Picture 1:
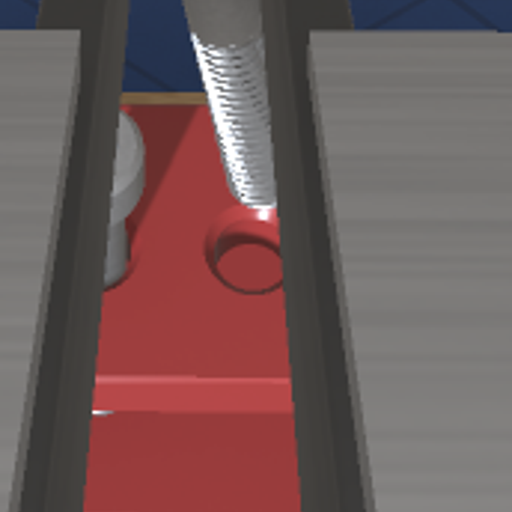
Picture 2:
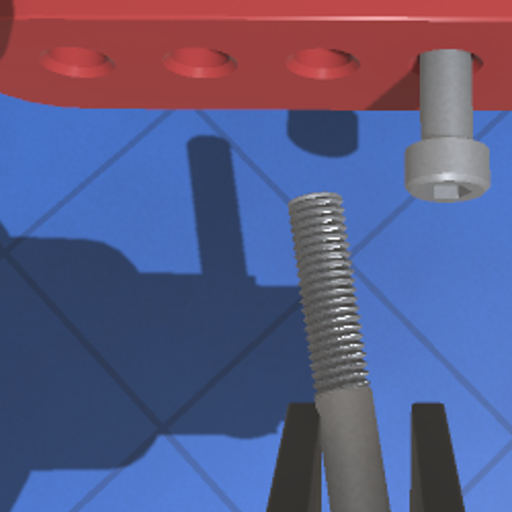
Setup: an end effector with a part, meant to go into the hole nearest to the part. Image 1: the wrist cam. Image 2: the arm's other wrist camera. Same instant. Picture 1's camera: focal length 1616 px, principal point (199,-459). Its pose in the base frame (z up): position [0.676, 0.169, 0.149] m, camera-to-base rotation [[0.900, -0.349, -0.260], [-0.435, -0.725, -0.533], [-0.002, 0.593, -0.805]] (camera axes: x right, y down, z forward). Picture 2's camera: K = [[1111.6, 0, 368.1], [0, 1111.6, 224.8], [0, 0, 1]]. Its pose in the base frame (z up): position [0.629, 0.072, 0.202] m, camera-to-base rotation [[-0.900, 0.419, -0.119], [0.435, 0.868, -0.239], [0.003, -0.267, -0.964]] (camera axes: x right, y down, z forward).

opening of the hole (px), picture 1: (252,248)
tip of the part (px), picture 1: (265,176)
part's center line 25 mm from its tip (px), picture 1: (231,27)
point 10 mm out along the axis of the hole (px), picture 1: (254,199)
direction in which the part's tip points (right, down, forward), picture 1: [0.15, 0.80, 0.58]
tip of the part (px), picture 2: (314,200)
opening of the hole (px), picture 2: (322,64)
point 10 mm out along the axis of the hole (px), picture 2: (321,126)
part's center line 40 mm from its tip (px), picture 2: (357,491)
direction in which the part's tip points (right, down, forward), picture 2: [-0.15, -0.95, 0.26]
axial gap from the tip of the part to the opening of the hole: 22.9 mm
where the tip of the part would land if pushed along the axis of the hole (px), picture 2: (317,49)
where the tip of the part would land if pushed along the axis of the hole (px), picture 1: (259,293)
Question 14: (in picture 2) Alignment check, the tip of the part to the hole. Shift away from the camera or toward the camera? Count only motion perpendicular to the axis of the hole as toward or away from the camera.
away
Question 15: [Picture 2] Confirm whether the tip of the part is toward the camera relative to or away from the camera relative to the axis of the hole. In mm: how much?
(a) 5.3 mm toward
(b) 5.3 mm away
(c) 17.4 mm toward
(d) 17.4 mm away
a
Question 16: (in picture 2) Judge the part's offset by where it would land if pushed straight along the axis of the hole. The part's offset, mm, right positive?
-0.9 mm
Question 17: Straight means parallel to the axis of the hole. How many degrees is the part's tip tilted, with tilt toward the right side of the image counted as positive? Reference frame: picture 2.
-9°
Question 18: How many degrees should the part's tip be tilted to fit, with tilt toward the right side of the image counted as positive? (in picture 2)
9°
